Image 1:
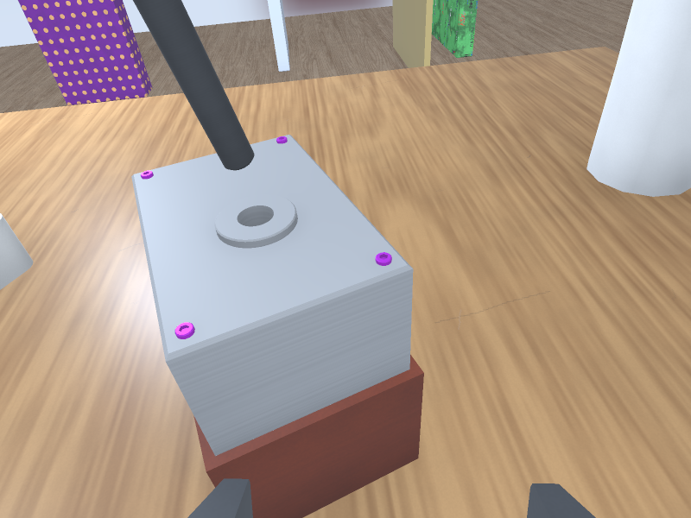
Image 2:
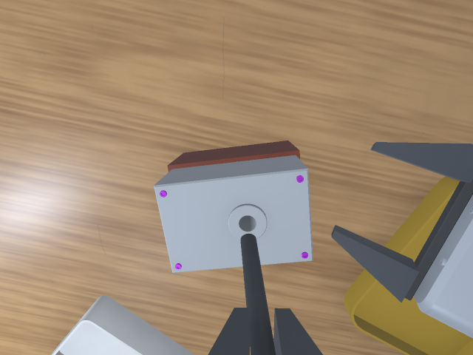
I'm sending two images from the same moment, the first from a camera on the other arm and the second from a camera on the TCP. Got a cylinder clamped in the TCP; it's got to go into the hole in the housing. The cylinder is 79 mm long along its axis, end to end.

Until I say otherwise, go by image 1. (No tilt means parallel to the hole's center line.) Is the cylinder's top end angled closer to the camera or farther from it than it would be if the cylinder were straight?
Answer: It's angled closer to the camera.

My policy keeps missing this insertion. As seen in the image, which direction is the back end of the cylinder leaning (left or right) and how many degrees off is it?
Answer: Left, 11.8 degrees
